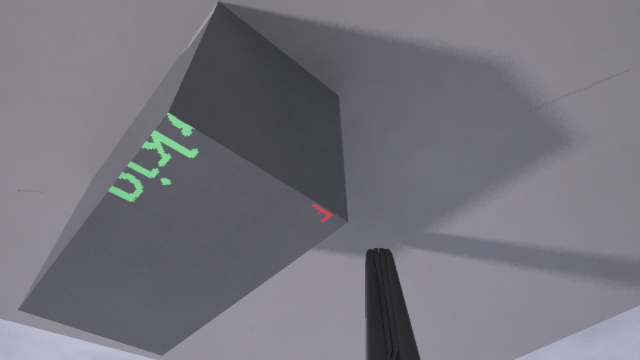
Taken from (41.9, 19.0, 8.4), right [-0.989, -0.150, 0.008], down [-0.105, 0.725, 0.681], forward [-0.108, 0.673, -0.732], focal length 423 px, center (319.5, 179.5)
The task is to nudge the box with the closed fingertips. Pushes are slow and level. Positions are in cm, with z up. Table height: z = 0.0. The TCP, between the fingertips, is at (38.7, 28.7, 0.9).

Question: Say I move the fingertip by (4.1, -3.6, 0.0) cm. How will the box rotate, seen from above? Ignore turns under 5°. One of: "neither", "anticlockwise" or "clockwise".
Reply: anticlockwise

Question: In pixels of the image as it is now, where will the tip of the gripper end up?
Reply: (238, 141)

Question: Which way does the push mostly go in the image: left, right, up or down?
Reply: left

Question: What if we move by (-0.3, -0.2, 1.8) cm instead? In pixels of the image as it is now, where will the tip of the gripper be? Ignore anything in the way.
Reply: (398, 308)

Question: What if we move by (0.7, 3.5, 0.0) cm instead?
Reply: (334, 314)

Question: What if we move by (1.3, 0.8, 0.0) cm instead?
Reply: (329, 267)

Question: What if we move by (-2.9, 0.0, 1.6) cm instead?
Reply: (488, 313)
